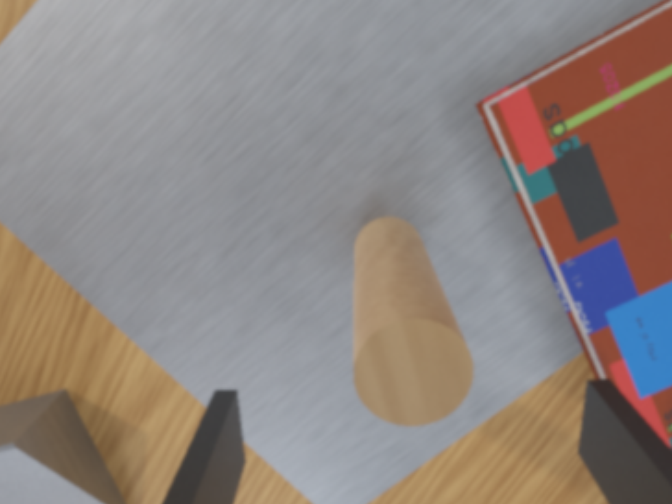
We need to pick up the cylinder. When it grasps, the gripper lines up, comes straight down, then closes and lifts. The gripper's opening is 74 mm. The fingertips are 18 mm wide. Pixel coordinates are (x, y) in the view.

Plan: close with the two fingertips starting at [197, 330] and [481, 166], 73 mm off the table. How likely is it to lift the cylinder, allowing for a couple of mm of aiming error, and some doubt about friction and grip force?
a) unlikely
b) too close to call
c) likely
a
